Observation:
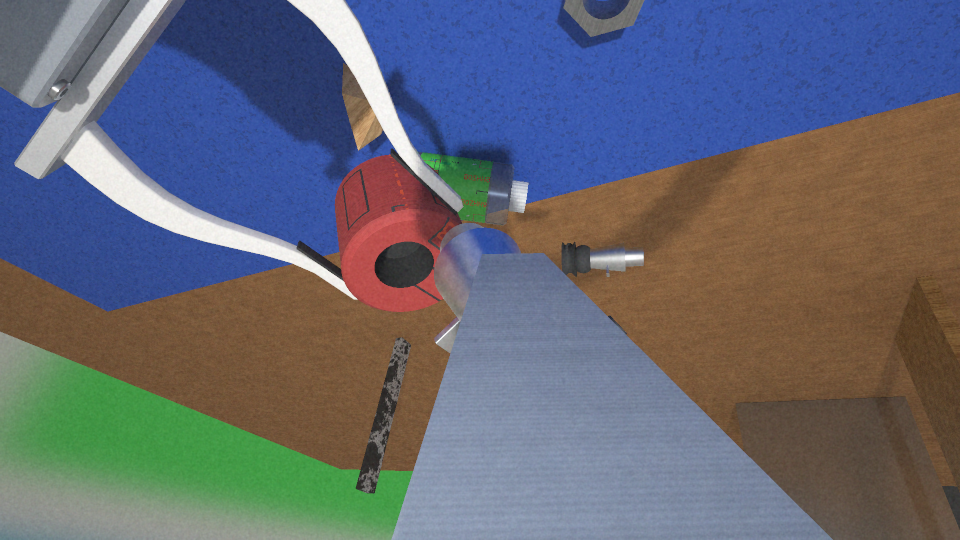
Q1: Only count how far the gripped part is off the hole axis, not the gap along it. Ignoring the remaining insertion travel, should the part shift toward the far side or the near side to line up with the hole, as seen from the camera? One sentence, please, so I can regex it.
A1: It should shift toward the far side.
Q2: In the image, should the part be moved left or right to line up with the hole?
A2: Left
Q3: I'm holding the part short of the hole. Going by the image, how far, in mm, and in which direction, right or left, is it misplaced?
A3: 19.6 mm, right
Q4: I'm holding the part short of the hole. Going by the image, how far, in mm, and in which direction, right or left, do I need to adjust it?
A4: 19.6 mm, left
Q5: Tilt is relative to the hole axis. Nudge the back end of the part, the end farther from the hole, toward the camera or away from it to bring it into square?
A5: Away from it
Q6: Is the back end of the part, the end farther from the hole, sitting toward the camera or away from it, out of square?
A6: Toward the camera
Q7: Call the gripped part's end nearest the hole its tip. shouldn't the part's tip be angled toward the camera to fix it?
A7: yes
